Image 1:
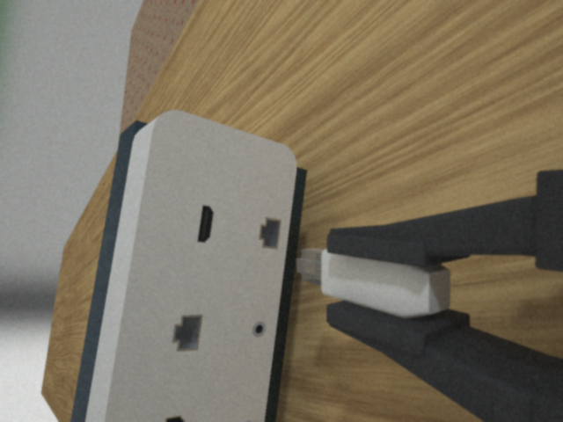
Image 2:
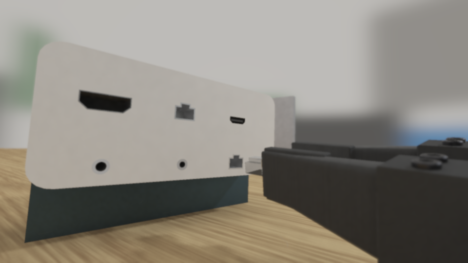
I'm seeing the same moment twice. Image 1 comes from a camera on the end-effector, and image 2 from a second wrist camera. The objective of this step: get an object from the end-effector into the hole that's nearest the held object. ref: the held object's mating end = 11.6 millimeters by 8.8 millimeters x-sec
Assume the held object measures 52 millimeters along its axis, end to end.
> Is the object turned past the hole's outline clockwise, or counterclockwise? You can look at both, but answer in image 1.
counterclockwise
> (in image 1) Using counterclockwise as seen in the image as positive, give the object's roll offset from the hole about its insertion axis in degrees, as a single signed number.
9
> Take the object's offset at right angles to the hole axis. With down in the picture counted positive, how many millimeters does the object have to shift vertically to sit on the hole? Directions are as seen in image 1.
-10 mm
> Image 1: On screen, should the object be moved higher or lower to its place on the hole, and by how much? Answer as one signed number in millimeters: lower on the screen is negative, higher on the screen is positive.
+10 mm
